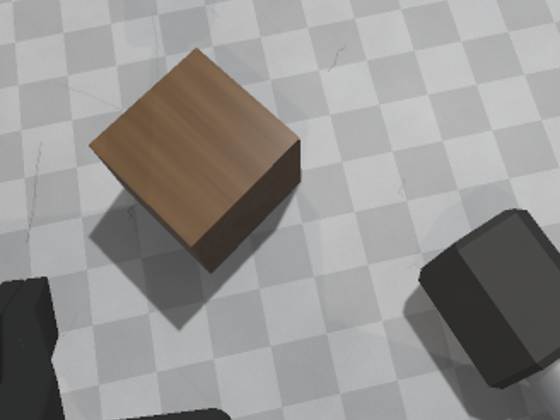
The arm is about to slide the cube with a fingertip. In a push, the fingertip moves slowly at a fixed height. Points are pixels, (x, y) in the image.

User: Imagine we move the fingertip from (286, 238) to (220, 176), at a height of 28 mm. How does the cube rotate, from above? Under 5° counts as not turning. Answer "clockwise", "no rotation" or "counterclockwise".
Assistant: no rotation
